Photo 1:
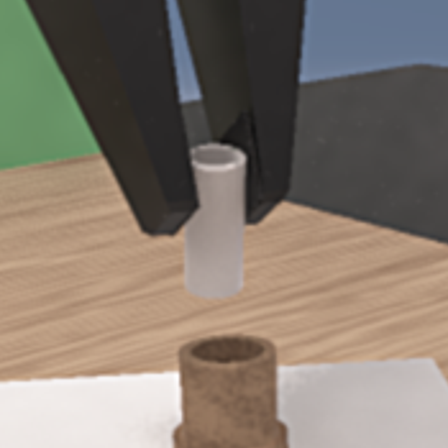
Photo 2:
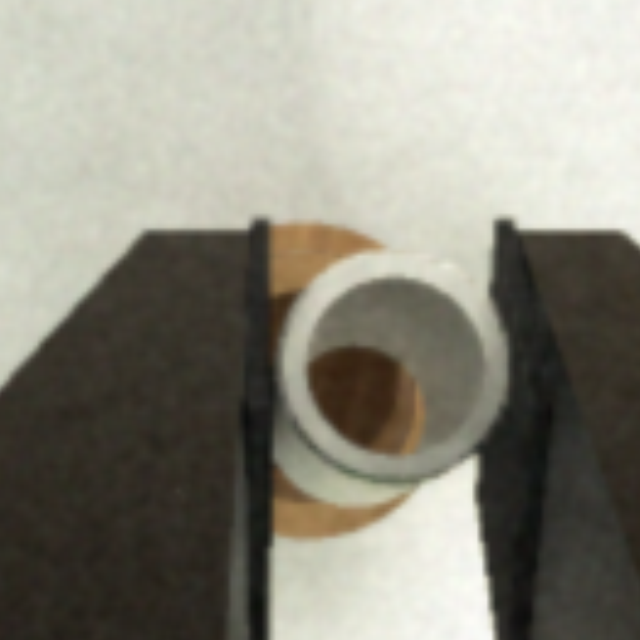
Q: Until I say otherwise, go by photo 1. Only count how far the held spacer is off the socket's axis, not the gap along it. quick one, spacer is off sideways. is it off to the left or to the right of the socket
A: to the left

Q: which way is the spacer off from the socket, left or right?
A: left

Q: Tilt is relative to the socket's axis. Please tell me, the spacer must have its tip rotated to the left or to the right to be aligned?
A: To the right.

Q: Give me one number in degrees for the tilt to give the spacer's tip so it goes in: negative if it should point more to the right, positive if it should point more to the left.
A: -2°

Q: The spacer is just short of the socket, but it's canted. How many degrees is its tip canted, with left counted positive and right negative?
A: +2°

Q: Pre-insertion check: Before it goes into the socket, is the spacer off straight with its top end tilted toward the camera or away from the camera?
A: Its top end is tilted 11° toward the camera.

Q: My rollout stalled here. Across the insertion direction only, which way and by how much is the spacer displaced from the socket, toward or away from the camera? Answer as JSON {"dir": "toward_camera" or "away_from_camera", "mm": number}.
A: {"dir": "toward_camera", "mm": 1}

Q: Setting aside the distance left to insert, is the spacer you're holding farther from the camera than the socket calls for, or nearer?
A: Nearer
